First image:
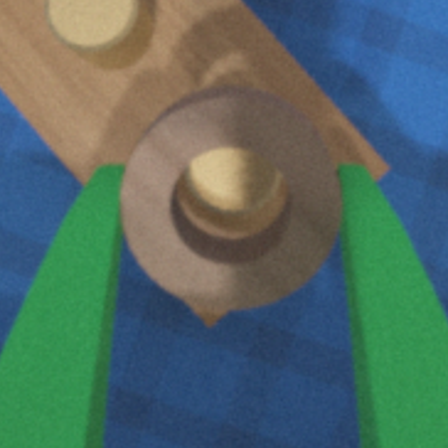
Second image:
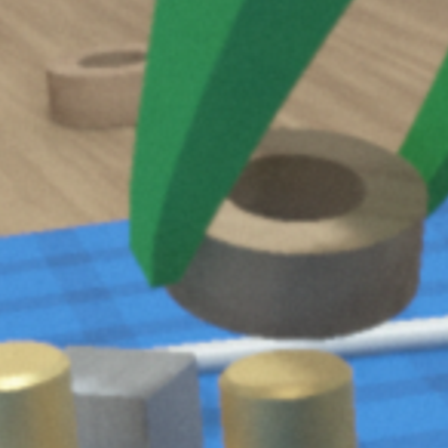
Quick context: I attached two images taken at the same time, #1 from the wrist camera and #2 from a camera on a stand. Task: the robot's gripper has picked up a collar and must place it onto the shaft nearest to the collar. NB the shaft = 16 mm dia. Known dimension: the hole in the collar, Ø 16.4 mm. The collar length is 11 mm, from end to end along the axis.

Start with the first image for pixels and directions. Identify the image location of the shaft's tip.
(233, 166)
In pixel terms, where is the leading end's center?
(232, 185)
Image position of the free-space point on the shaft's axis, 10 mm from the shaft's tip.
(233, 166)
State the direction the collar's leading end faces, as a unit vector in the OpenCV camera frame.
[0.01, -0.25, 0.97]
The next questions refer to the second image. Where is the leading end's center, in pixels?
(289, 275)
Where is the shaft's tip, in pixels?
(284, 367)
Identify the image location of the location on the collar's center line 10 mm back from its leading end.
(293, 197)
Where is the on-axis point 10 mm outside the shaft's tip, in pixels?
(279, 286)
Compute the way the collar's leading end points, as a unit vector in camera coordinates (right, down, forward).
[-0.01, 0.81, 0.58]
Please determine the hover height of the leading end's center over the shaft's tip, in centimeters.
1.20
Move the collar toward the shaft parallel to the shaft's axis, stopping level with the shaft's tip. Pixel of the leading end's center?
(295, 374)
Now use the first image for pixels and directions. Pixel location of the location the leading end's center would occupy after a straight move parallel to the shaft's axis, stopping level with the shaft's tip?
(232, 184)
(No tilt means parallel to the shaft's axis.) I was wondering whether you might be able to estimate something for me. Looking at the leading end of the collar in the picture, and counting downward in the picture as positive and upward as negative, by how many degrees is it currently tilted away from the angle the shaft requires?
-14°
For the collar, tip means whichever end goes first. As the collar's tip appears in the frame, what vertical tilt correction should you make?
Tip tilted down
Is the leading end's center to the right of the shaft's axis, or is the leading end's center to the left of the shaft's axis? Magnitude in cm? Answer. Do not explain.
0.02 cm left
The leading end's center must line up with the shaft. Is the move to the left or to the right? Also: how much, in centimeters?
0.02 cm right
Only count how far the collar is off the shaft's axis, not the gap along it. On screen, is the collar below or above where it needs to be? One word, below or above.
below
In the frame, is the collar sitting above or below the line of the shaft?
Below
